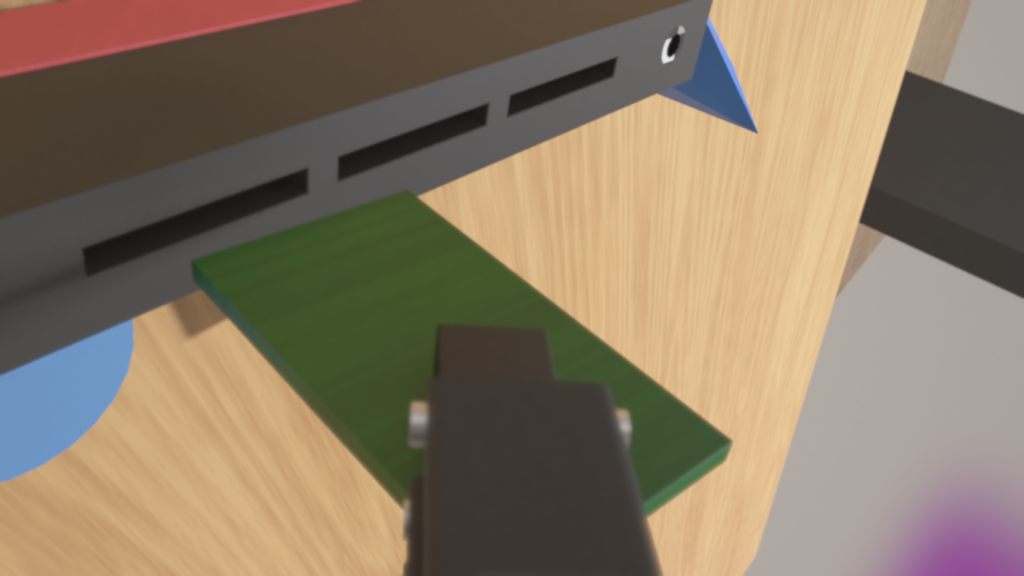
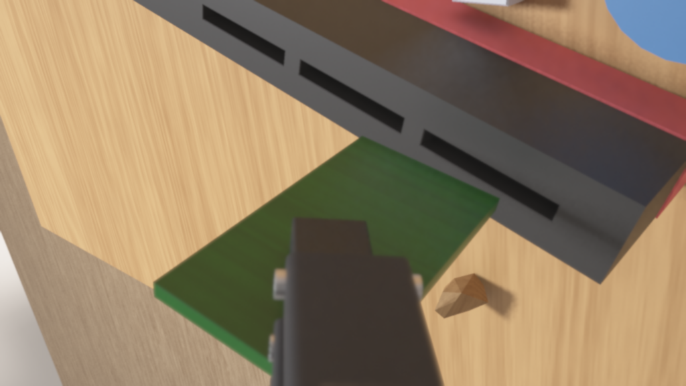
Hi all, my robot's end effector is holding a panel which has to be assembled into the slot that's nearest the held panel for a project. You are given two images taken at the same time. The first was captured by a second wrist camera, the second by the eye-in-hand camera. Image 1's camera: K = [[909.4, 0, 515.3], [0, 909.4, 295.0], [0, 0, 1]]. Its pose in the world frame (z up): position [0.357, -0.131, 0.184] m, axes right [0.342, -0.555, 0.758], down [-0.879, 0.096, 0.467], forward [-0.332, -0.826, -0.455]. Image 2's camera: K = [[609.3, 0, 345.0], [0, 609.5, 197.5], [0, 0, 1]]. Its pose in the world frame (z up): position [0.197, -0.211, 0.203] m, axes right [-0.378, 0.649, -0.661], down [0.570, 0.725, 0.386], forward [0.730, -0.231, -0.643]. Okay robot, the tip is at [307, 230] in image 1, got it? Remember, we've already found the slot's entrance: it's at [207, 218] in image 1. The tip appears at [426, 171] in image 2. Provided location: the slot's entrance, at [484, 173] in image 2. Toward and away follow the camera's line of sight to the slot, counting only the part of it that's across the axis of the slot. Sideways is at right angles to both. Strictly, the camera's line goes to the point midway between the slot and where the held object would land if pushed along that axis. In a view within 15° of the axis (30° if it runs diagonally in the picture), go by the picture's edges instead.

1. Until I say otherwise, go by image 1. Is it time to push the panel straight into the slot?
No. Swing the panel's back end 6° up in the image and 5° away from the camera, pivoting on its tip. Shift the panel 8 mm down in the image and 7 mm towards the camera. Then slide it straight in.
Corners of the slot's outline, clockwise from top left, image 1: [82, 249], [308, 168], [307, 193], [87, 278]
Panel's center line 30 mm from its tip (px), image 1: [413, 327]
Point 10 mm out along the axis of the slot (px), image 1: [244, 245]
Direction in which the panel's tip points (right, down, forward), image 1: [-0.66, -0.52, 0.54]
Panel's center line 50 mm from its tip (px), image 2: [316, 270]
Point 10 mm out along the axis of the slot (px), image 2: [465, 187]
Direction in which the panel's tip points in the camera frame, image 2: [0.55, -0.44, 0.71]
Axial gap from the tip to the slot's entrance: 13 mm
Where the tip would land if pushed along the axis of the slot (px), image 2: [452, 154]
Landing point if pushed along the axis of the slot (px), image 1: [259, 199]
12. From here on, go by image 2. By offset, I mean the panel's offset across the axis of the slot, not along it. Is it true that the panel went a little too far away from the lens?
Yes
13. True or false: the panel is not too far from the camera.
False
